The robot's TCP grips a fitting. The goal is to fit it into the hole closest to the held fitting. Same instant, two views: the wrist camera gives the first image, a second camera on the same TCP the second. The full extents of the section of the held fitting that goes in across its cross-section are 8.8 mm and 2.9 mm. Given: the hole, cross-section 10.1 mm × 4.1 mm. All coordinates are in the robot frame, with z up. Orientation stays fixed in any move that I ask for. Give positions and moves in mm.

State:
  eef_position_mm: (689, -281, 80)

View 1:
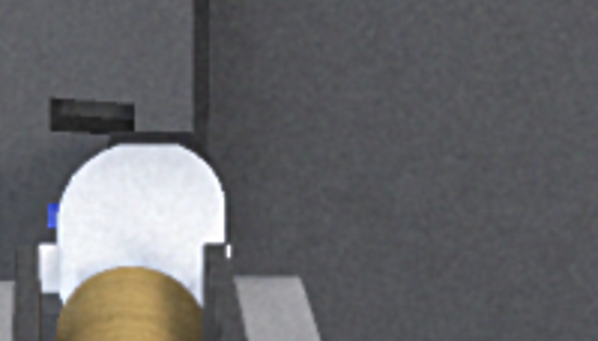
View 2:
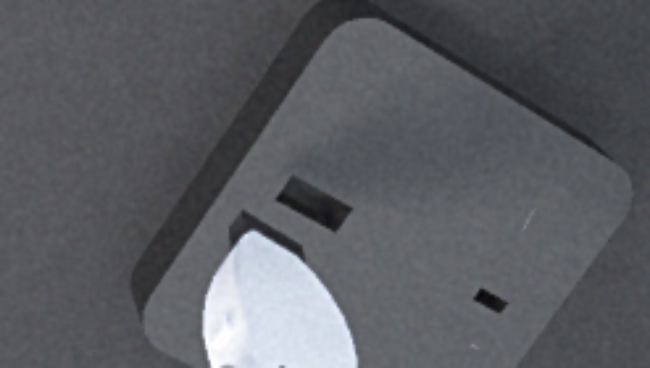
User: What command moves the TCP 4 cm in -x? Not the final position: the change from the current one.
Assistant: (-40, 0, 0)
